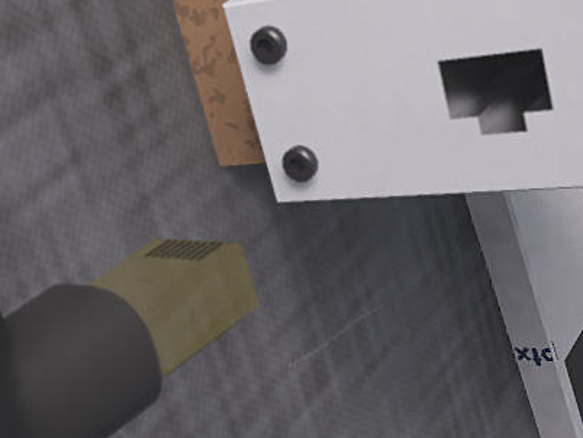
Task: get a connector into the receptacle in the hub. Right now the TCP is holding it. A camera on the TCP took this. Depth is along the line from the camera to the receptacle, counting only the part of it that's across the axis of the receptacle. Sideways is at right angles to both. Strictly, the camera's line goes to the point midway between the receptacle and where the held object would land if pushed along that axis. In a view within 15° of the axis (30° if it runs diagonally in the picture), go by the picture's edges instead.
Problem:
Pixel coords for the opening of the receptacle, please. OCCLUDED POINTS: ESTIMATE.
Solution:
[494, 85]
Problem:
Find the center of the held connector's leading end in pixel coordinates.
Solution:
[207, 269]
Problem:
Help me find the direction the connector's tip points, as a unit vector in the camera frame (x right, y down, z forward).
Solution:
[0.72, -0.51, 0.47]
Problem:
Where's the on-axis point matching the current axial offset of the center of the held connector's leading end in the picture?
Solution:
[298, 265]
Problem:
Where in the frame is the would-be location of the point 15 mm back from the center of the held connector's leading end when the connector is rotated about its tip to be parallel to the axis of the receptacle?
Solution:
[120, 345]
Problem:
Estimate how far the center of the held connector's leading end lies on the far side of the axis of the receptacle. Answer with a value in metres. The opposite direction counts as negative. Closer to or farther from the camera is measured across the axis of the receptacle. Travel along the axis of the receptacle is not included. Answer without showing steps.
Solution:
0.0091
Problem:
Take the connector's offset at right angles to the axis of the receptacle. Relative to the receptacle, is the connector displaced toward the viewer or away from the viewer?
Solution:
Away from the viewer
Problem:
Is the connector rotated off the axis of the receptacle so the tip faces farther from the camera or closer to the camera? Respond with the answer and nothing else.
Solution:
closer
